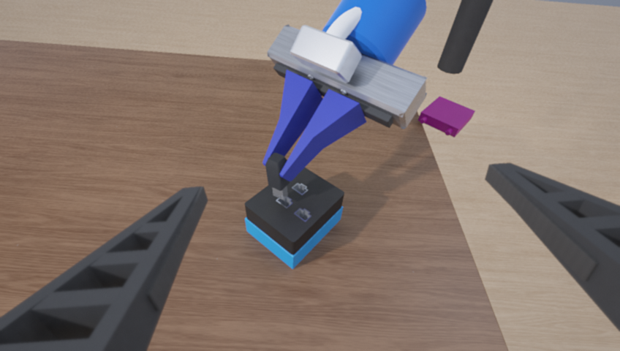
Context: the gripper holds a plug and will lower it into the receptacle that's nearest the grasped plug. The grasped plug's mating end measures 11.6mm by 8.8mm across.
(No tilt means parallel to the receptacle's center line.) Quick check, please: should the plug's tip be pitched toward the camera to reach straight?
No

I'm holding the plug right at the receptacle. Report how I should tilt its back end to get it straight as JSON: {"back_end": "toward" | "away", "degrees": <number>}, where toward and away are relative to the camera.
{"back_end": "toward", "degrees": 3.6}

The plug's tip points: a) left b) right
b

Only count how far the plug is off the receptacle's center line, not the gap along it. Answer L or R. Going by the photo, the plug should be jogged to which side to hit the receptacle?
R

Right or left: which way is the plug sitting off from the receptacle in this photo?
left

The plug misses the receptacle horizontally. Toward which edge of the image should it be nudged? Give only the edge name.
right
